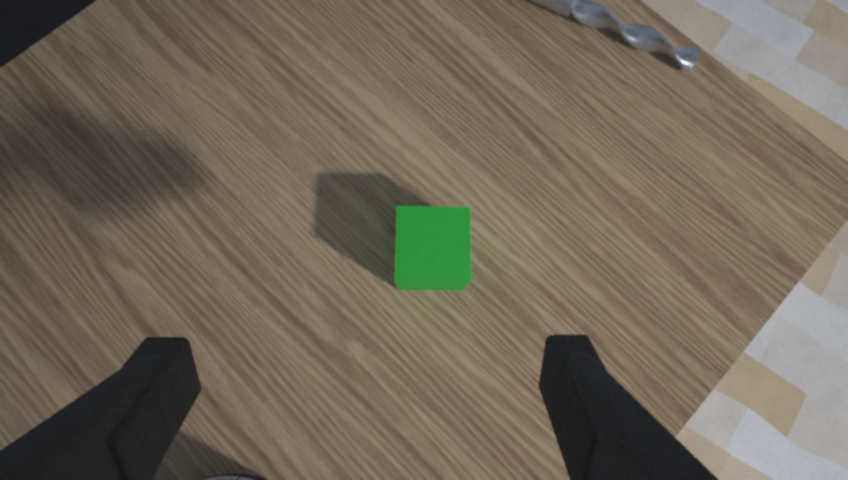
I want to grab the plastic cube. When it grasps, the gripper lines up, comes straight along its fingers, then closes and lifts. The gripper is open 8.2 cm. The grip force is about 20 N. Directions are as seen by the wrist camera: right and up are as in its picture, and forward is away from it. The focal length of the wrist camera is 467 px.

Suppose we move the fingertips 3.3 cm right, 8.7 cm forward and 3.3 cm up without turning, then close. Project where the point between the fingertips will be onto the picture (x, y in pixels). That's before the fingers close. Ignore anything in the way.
(471, 232)

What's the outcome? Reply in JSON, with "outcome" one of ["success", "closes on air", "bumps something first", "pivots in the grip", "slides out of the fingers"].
{"outcome": "success"}

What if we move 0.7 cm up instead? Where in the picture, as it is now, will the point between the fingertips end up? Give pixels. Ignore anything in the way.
(370, 334)

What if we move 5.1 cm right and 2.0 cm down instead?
(585, 449)

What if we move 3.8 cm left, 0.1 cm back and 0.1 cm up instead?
(210, 361)

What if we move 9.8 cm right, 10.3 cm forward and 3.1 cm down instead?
(609, 371)
